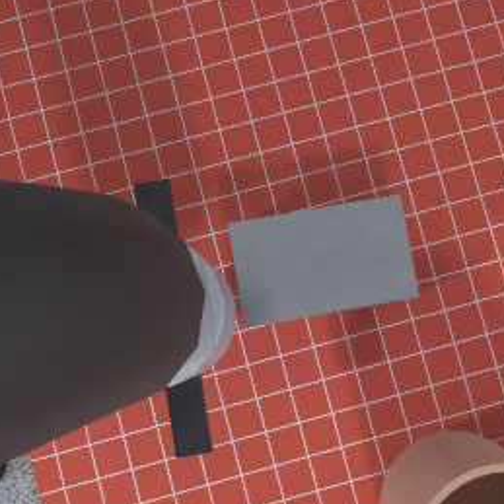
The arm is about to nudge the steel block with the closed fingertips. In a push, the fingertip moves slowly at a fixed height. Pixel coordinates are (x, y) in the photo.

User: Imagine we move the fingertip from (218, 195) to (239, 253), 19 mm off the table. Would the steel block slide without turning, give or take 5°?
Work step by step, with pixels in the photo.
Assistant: In the photo, it goes mostly down.
The center of mass is at (321, 263).
The push's line passes left of the center of mass.
Pushing down, left of the center of mass, turns it counterclockwise.
Answer: No
